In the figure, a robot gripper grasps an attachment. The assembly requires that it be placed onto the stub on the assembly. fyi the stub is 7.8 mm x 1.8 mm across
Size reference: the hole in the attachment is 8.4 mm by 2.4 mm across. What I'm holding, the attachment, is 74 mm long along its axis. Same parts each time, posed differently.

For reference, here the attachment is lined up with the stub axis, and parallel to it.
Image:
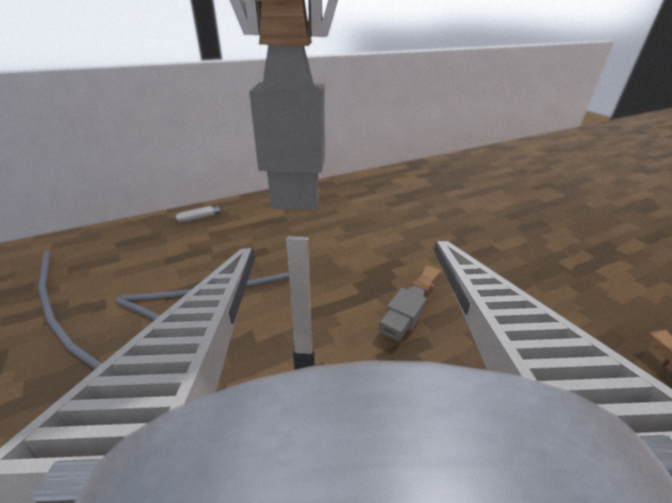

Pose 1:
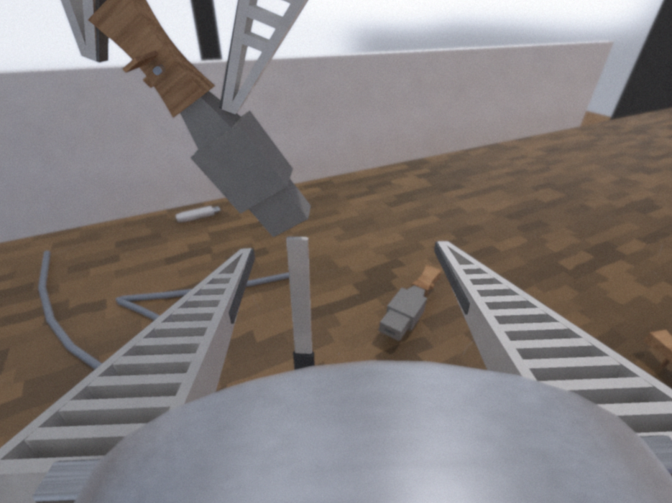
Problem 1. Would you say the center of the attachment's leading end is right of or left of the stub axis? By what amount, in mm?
1 mm left
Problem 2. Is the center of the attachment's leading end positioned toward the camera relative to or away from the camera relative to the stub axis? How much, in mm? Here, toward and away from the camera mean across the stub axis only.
0 mm
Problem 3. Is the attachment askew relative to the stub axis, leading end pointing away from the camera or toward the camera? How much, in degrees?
4.9° toward
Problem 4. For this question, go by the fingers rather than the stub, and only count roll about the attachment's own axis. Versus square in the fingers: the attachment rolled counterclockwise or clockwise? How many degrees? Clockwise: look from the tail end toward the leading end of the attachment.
1.6° counterclockwise
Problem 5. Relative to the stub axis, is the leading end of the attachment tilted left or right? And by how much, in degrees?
32.9° right
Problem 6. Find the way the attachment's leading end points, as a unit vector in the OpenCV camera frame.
[0.53, 0.69, 0.49]

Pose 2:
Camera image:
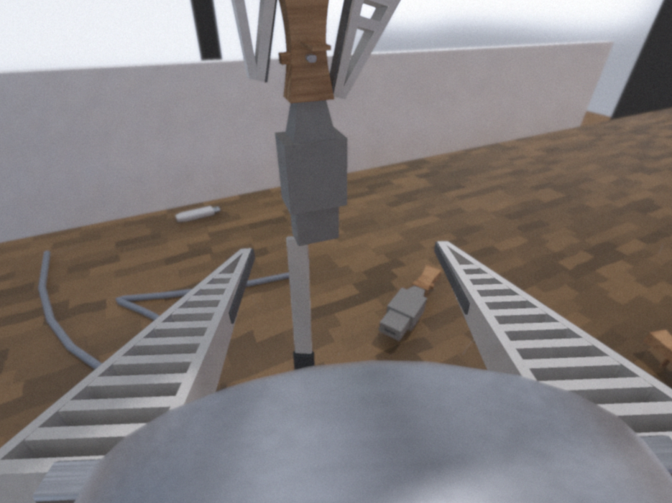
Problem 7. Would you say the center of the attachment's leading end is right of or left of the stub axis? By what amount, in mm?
7 mm right
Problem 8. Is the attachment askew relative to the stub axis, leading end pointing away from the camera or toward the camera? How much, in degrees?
0.3° toward
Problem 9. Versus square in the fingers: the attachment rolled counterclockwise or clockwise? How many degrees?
0.3° counterclockwise
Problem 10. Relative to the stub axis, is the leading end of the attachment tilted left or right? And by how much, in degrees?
1.5° right
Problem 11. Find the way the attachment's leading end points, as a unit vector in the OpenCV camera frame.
[0.00, 0.82, 0.58]

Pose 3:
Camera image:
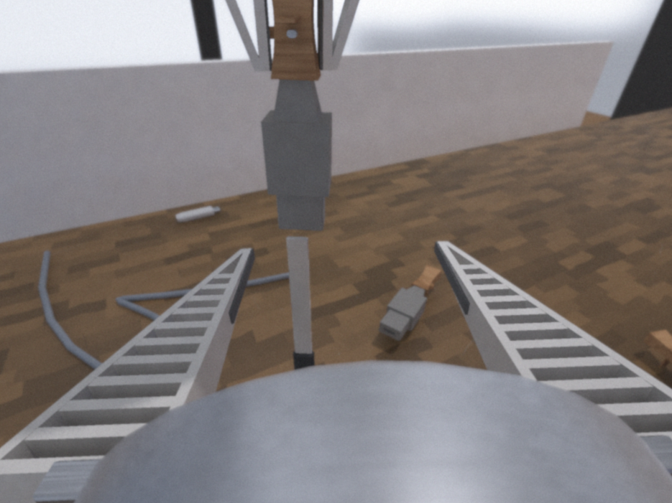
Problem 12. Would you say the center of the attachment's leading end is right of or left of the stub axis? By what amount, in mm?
2 mm right
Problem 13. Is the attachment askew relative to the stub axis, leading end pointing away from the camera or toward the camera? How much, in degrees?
0.4° toward
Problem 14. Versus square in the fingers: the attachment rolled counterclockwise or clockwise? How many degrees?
15.3° clockwise
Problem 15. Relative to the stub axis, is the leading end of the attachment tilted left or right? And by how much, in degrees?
0.3° left
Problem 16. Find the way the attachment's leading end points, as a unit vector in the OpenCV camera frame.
[-0.02, 0.82, 0.57]

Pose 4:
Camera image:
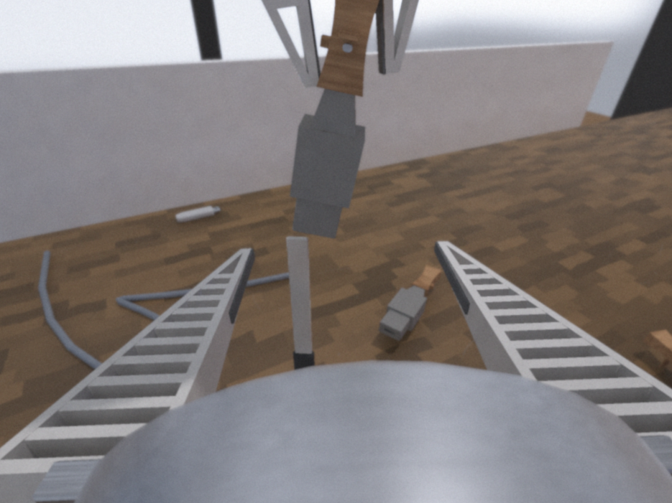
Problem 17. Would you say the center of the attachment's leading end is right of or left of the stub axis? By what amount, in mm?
6 mm right
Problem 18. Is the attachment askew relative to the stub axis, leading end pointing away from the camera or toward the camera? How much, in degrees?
1.7° away
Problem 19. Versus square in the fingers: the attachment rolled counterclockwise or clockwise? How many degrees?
15.3° clockwise
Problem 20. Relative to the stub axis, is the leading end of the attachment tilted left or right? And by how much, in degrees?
9.5° left
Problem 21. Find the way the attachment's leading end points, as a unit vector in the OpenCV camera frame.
[-0.19, 0.79, 0.58]

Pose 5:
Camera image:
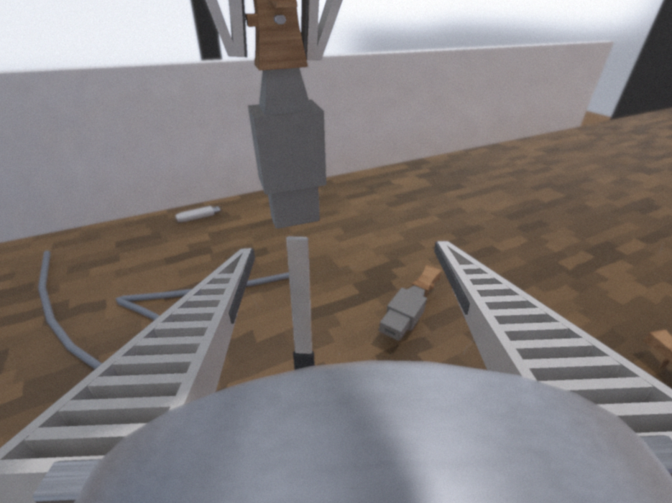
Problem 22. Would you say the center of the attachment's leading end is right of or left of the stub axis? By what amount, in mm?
0 mm
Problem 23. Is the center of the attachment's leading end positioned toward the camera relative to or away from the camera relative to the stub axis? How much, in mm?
2 mm toward
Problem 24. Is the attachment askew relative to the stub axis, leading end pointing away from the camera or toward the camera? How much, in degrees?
0.8° away
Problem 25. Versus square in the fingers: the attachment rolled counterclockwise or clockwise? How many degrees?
0.0°
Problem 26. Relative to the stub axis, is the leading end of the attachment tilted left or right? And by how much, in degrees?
1.8° right
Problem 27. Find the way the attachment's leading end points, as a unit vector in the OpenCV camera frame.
[0.01, 0.80, 0.59]

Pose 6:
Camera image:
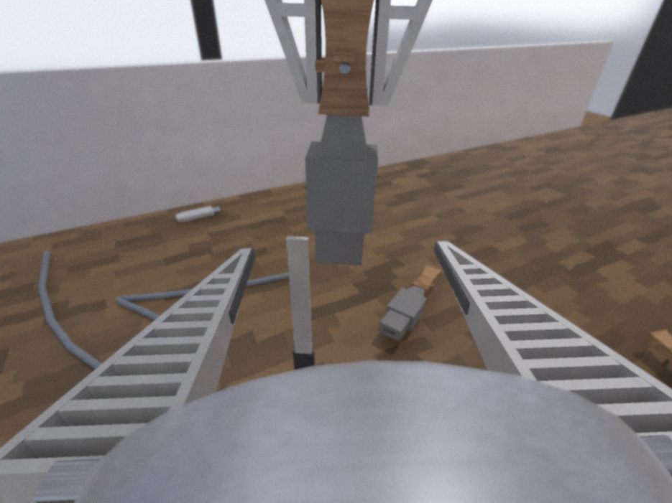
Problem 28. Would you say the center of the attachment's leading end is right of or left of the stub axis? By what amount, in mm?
14 mm right
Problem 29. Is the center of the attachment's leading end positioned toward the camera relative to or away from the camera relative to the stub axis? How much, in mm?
12 mm toward
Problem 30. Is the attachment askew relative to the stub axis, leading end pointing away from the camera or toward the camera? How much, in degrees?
0.4° away
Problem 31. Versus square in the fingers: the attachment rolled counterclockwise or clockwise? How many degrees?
0.0°
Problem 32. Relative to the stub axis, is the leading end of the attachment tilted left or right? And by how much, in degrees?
0.4° left
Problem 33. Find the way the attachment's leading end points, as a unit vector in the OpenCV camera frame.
[-0.03, 0.81, 0.59]
